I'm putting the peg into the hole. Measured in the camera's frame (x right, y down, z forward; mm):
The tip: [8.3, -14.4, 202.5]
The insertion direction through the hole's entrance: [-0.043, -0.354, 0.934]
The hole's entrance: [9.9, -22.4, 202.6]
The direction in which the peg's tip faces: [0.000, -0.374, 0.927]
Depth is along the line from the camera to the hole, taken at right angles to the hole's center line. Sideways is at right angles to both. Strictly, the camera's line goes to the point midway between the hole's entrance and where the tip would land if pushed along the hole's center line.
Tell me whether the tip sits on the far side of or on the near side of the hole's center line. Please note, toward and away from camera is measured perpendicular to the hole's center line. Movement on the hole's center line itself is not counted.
far side
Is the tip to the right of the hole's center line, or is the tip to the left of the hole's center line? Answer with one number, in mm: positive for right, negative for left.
-3.9
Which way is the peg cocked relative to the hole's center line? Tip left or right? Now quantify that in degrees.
right, 3 deg
